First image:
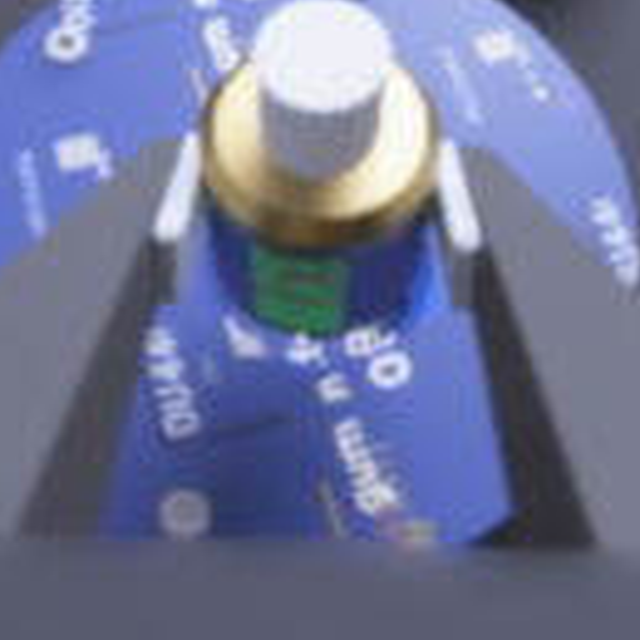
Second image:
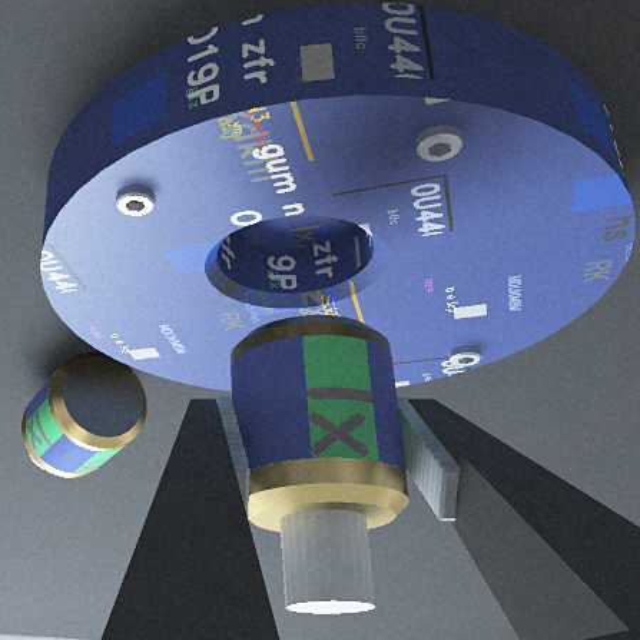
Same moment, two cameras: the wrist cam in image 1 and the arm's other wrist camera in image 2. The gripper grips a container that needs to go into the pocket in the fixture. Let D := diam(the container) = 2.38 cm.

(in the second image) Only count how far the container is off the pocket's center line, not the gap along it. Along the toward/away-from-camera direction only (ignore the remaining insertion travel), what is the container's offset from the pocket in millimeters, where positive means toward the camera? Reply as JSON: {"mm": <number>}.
{"mm": 4.4}
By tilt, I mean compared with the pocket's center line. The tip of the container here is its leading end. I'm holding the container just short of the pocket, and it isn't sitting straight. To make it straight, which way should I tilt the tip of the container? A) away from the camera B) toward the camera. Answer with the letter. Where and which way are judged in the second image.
A
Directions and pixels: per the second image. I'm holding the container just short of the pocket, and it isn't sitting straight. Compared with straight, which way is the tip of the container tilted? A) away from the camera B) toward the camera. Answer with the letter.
B
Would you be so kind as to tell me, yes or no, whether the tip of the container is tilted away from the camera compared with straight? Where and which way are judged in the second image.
No
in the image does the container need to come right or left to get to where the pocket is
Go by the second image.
left
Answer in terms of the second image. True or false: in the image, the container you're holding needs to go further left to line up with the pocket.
True
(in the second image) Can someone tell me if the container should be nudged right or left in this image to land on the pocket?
It should be nudged left.
